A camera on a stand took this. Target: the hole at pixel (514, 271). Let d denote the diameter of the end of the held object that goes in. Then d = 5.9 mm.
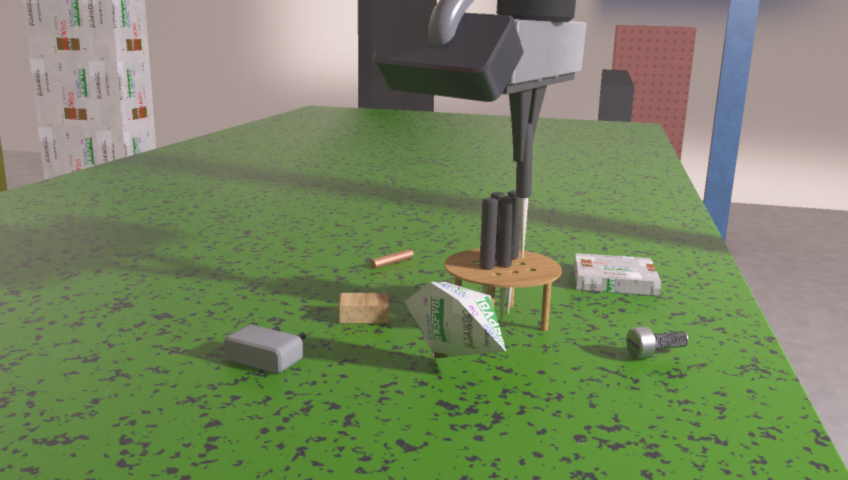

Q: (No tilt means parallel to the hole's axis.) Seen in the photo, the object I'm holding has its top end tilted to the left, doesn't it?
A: Yes
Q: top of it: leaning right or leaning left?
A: left
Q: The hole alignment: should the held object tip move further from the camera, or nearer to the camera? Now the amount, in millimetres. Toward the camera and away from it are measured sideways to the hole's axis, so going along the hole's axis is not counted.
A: nearer, 8 mm
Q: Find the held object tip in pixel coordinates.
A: (522, 257)
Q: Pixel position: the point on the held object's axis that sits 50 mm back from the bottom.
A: (523, 181)
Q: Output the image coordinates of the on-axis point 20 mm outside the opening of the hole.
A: (516, 242)
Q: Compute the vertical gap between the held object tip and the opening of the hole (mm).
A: 8 mm
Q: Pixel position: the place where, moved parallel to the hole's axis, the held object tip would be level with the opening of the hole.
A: (521, 268)
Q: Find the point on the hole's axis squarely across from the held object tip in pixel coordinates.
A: (514, 260)
